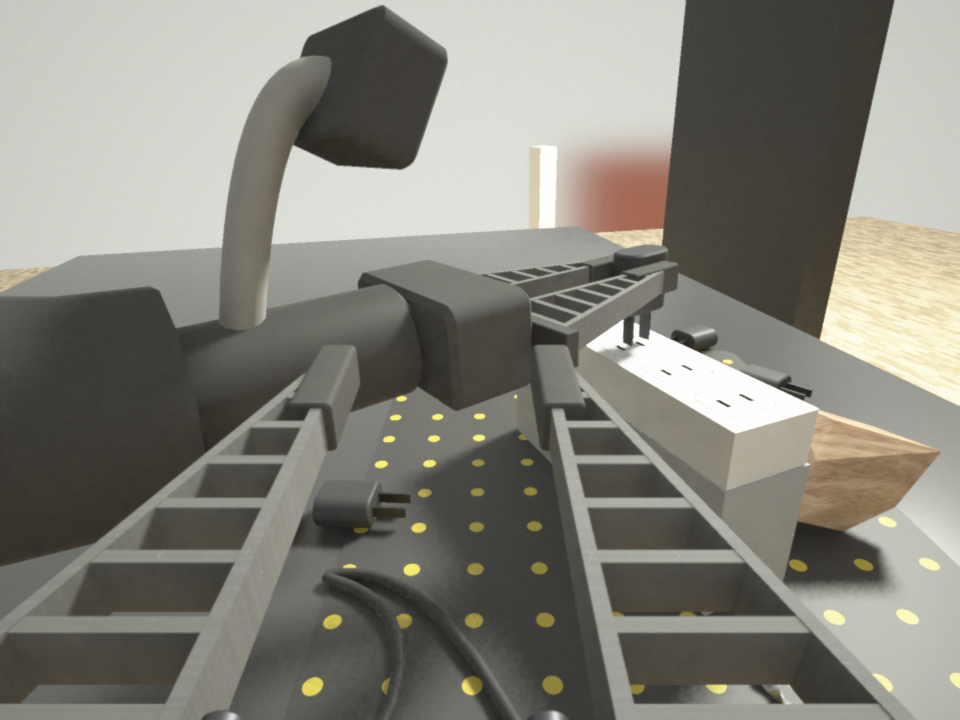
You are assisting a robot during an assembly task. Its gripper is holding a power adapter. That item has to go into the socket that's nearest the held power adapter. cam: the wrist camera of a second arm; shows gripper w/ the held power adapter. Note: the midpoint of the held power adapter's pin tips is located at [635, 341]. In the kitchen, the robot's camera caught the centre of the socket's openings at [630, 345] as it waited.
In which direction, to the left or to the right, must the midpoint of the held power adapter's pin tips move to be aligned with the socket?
Left
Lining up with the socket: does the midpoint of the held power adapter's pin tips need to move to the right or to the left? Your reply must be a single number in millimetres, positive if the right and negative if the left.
-2.7
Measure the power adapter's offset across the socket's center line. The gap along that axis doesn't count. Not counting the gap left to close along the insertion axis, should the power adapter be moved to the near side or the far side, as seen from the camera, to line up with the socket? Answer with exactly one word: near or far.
near
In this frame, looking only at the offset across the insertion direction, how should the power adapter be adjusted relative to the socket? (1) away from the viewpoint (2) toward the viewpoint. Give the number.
2
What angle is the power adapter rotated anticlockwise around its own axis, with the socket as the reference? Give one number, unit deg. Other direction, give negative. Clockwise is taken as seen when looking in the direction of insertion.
+12
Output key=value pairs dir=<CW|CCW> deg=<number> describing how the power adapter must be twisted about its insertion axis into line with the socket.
dir=CW deg=12
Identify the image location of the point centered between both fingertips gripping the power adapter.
[647, 270]
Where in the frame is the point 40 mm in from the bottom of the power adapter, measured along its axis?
[639, 267]
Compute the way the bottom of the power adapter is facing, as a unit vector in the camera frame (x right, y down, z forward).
[0.05, 0.92, 0.38]
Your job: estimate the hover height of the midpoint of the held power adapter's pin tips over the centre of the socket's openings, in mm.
1.7 mm
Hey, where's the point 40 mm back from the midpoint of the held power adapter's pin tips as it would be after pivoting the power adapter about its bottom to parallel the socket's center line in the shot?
[642, 267]
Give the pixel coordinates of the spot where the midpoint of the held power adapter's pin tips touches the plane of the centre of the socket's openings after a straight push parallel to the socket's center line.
[635, 344]
